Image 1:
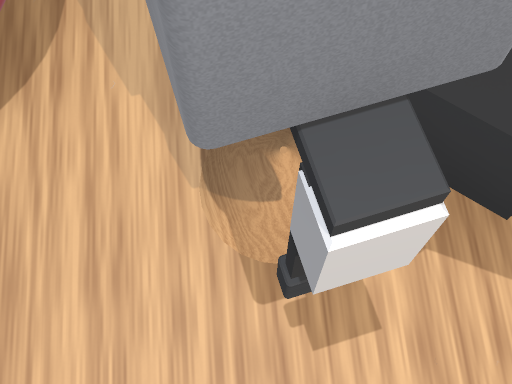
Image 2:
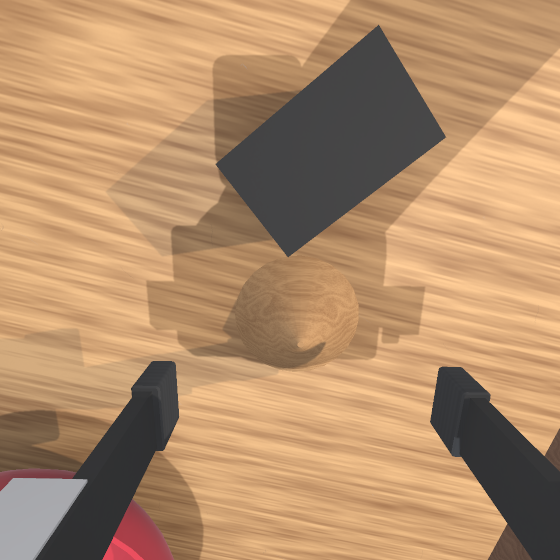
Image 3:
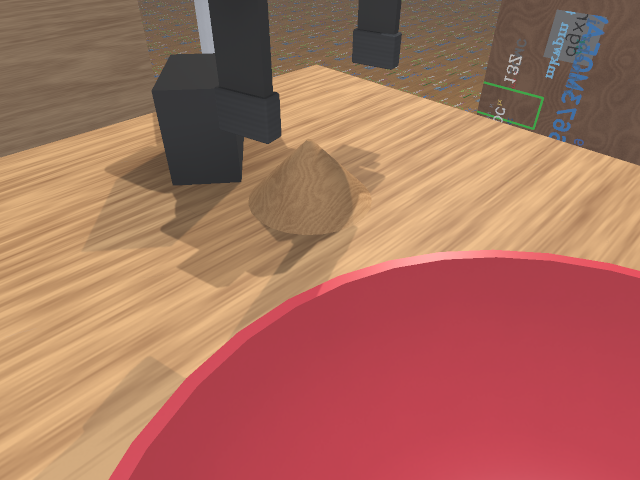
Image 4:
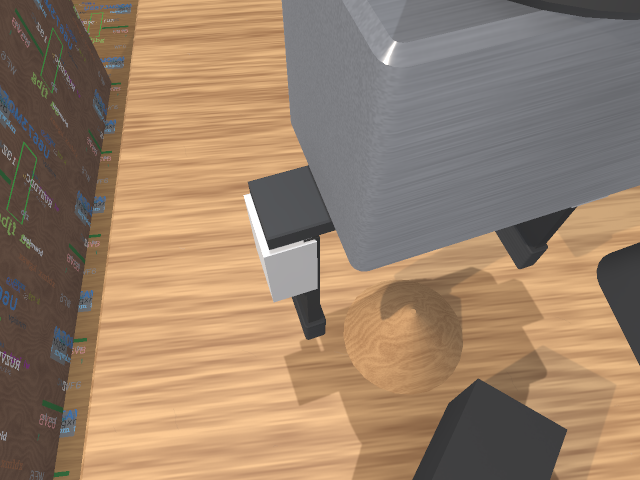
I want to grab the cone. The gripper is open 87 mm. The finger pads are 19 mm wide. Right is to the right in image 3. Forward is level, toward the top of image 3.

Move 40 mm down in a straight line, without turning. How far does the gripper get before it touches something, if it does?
All the way
